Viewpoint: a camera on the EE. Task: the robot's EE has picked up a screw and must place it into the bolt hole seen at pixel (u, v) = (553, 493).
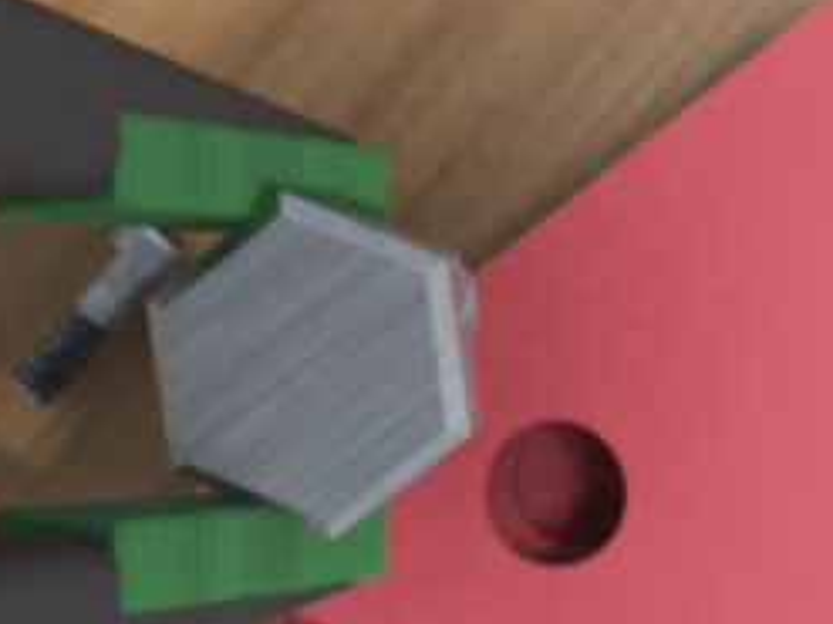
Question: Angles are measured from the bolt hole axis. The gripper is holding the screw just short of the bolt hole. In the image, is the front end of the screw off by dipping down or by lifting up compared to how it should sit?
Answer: up
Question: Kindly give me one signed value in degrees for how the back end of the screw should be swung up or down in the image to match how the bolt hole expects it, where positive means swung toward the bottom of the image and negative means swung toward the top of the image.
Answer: -6°
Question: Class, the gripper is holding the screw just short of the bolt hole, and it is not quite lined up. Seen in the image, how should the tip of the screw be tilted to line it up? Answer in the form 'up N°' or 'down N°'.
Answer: down 6°
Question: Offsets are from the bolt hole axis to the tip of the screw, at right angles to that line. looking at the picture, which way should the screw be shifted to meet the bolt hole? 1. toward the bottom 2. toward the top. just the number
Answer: 1
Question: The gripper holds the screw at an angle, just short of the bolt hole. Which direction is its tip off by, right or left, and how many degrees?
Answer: Left, 6 degrees
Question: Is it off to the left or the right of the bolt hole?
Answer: left
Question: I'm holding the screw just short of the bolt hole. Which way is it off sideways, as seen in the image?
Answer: Left.
